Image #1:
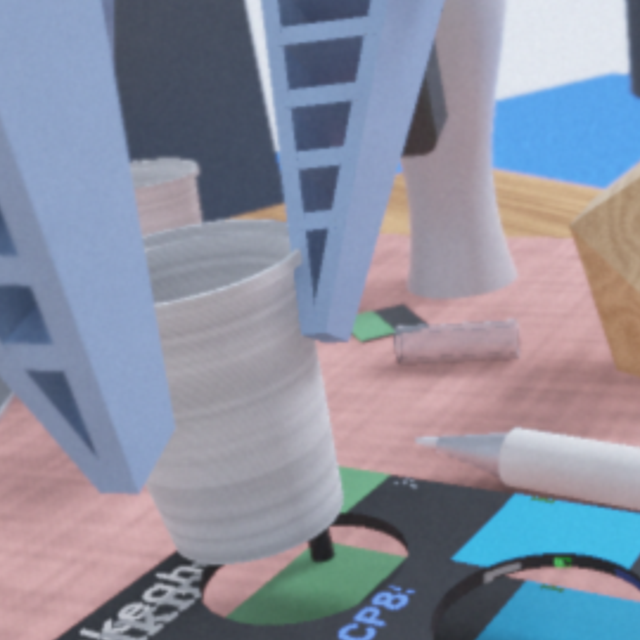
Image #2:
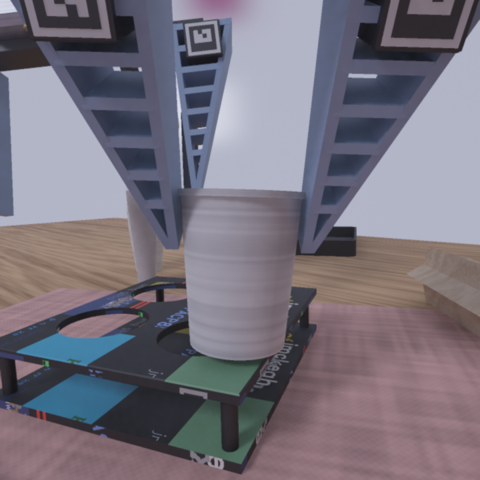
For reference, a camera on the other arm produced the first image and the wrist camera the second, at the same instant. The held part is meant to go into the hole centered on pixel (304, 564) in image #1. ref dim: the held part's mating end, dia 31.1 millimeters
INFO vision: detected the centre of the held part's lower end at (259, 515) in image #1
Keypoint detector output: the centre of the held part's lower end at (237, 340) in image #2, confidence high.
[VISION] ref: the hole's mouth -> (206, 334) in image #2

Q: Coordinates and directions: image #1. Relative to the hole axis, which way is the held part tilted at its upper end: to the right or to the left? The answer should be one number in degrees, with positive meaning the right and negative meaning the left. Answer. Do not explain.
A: -3
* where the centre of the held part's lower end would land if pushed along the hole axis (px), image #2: (237, 348)
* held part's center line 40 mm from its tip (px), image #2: (240, 221)
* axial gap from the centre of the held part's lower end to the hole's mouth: 0.28 cm
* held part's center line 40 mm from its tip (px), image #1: (194, 315)

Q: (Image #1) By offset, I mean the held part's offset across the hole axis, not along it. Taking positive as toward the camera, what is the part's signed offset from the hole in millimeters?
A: -16.3 mm

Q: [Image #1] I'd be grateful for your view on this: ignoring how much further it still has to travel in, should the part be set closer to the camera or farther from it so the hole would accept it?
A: closer
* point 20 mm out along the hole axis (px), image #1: (282, 463)

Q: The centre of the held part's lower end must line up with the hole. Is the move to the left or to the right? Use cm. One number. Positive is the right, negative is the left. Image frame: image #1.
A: 0.58
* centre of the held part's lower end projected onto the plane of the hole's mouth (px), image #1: (262, 528)
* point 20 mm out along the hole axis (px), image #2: (204, 281)

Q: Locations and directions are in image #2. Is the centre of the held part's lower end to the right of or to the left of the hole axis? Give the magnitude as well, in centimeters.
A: right, 1.08 cm

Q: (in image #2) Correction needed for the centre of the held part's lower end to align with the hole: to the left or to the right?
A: left
